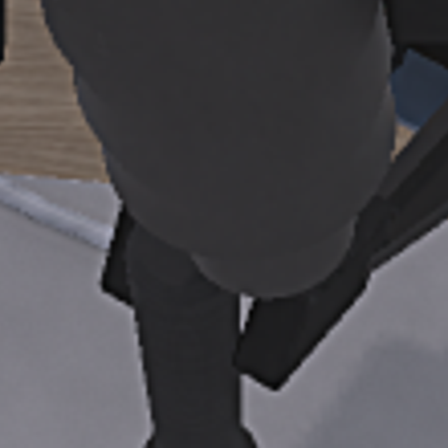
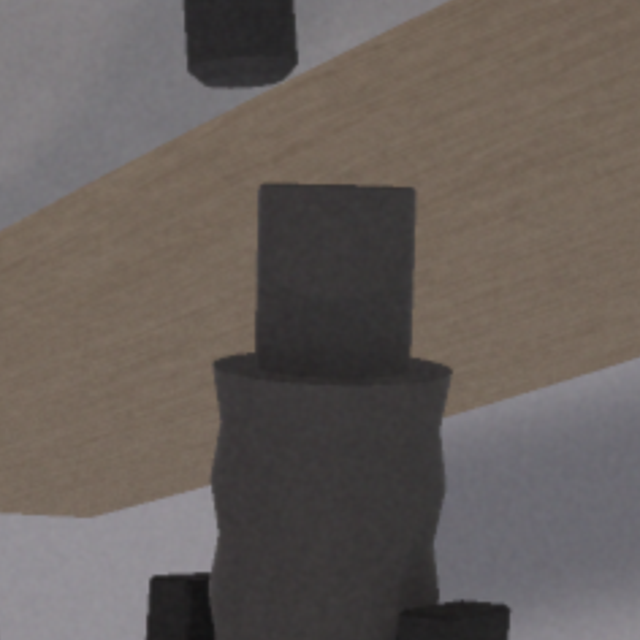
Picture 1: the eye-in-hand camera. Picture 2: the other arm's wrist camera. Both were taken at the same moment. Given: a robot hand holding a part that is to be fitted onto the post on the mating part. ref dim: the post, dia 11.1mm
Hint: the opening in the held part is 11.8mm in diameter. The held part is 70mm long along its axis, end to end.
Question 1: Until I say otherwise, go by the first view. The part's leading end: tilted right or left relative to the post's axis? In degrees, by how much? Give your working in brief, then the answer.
Leading end at (269, 220)
30 mm back along its center line: (229, 46)
If it were straight, that would be at (273, 43)
The difference has a component of 44.0 px left
At about 13.72 px/mm, that's 44.0 / 13.72 = 3.2 mm
Its tail end leans asin(3.2 / 30) = 6° that way, so its leading end points right
Answer: right, 6°
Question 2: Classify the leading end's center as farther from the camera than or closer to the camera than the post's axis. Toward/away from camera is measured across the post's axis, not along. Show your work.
The first view: leading end at (269, 220), post at (181, 246)
The second view: leading end at (337, 185), post at (244, 81)
Let g be the gap along the axis, d the offset away from the first view's camera, and s the offset to the right in the first view
s ≈ 8.2 mm
In the first view it looks 1.6 mm out along the axis: 0.42 g + 0.9 d - 0.05 s = 1.6
In the second view it looks 10.6 mm out along the axis: 0.99 g - 0.14 d - 0.09 s = 10.6
Solving: g = 11.0 mm, d = -2.9 mm
Answer: closer
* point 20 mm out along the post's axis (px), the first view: (173, 148)
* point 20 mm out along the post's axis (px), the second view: (257, 282)
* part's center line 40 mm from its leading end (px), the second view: (324, 582)
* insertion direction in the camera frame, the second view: [-0.06, -1.00, -0.03]
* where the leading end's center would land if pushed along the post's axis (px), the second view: (329, 72)
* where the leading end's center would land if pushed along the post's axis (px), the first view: (268, 271)
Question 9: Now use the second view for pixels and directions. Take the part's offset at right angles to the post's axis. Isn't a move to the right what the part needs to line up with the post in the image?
No
